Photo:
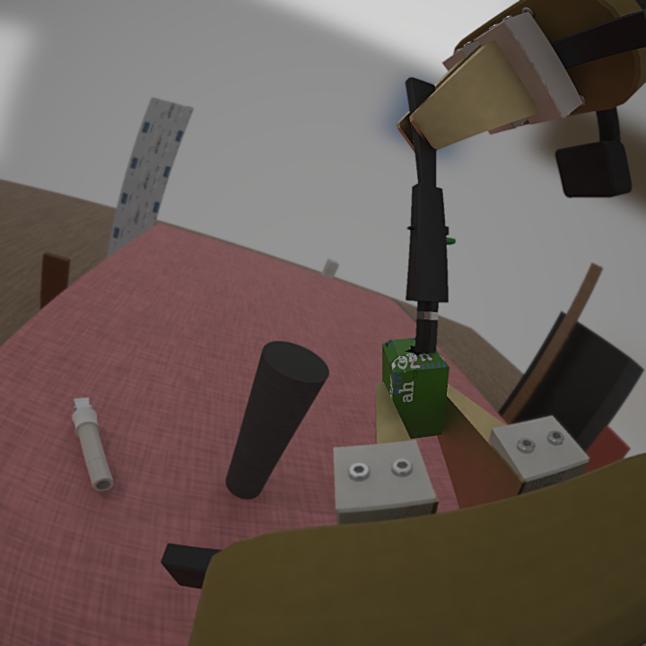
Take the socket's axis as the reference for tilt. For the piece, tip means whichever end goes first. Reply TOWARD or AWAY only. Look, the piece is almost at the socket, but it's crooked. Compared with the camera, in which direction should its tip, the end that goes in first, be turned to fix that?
AWAY

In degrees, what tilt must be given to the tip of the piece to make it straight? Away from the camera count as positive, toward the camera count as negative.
+18.4°

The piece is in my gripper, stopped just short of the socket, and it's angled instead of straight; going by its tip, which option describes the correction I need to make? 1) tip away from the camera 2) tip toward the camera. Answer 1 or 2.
1

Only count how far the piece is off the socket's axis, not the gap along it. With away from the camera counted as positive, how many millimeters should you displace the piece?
3.6 mm

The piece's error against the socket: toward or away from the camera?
Toward

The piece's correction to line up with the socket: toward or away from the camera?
Away

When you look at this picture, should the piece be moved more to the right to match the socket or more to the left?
left
